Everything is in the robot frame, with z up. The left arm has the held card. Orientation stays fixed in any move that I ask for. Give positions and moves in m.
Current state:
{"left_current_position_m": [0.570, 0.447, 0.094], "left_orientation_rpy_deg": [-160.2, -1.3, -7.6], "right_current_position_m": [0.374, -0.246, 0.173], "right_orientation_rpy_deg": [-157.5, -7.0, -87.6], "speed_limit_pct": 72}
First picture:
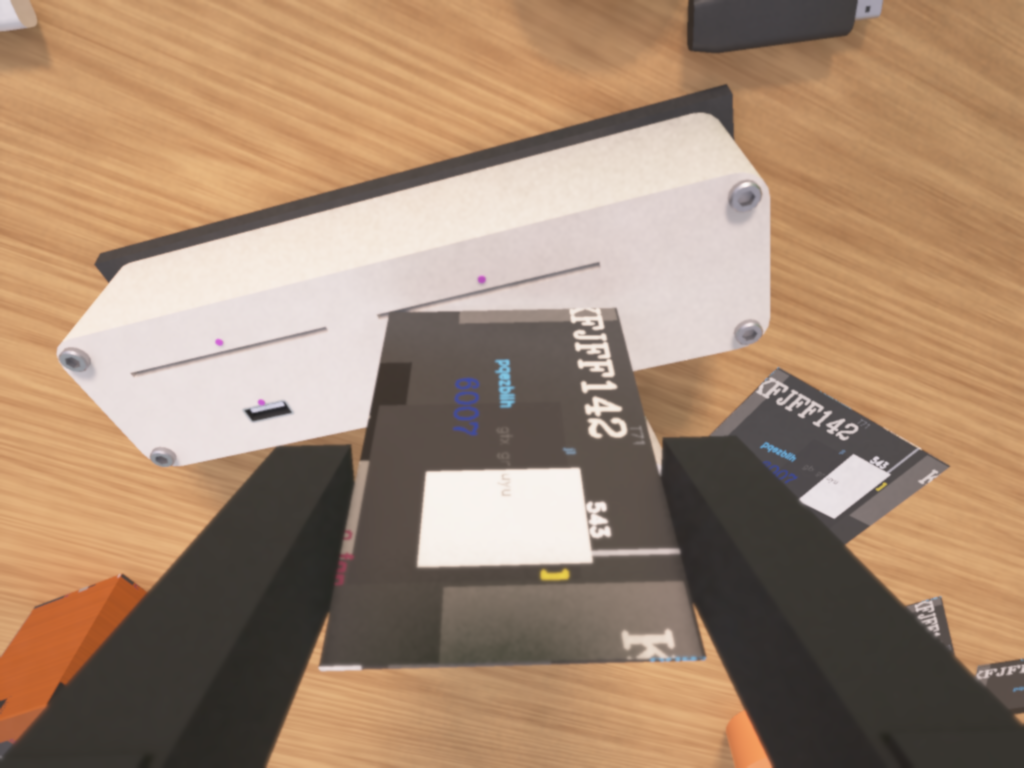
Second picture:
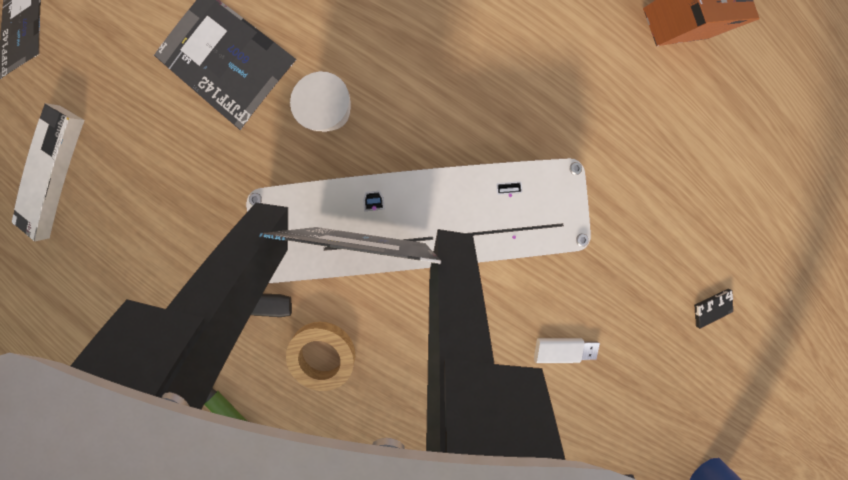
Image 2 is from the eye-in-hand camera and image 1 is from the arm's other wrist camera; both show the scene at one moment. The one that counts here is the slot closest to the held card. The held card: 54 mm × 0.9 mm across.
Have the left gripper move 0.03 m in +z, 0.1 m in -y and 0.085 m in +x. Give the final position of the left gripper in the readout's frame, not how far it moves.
[0.655, 0.347, 0.124]
